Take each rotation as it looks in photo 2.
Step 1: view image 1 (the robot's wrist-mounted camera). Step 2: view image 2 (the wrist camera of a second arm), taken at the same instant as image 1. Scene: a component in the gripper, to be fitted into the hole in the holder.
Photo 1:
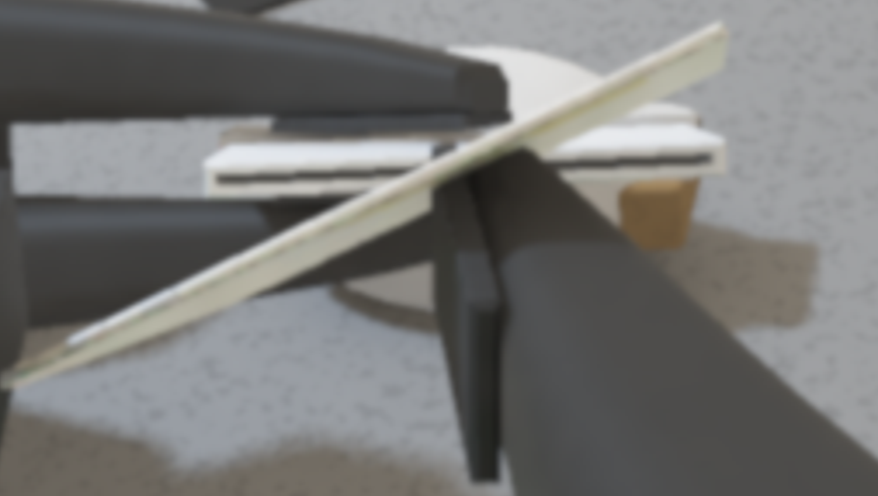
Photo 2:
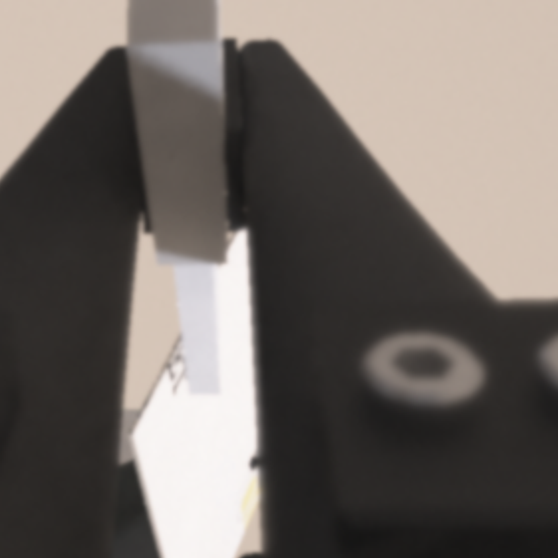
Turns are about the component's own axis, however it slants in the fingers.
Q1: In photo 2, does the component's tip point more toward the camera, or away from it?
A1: toward
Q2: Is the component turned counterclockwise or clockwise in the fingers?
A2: clockwise
